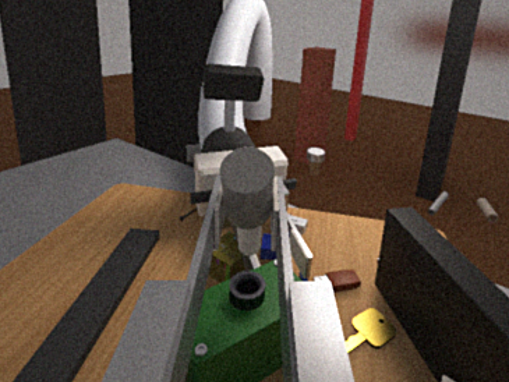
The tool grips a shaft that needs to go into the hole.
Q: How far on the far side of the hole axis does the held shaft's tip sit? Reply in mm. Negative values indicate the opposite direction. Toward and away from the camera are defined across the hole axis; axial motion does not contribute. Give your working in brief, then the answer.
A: Bottom at (249, 244), hole at (247, 284)
Gap along the axis ≈ 26.5 mm
Pushed straight in, it lands at (248, 278)
Its miss has a component of 5.3 px away from the camera
Scale that way ≈ 1.17 px/mm
Offset = 5.3 / 1.17 = 4.5 mm
Final answer: 4.5
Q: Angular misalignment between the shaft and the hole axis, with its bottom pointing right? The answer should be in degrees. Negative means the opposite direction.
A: 2
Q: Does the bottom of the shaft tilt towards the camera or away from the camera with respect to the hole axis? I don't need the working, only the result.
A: Away
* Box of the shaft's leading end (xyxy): [238, 233, 260, 255]
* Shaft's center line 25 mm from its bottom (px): (249, 227)
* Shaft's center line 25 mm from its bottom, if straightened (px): (251, 209)
